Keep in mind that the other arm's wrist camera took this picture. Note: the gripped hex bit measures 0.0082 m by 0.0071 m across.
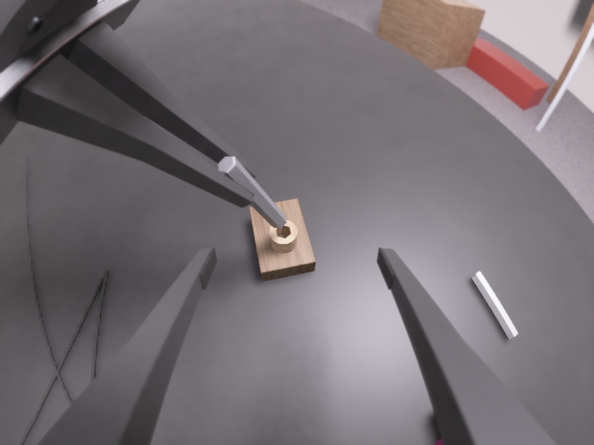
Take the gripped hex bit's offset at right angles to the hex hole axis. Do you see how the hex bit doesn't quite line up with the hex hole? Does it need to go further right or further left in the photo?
It needs to go further right.
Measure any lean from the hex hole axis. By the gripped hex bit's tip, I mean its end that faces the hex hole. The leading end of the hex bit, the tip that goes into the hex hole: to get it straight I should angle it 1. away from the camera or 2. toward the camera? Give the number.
2
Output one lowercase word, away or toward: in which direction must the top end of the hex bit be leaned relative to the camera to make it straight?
away
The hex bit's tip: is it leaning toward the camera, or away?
away
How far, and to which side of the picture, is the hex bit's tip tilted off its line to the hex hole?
21° to the right
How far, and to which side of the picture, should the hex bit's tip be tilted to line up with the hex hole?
21° to the left
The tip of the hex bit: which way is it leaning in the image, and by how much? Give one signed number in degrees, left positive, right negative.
-21°
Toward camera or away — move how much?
1.1 mm away from the camera.
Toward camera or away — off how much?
1.1 mm toward the camera.
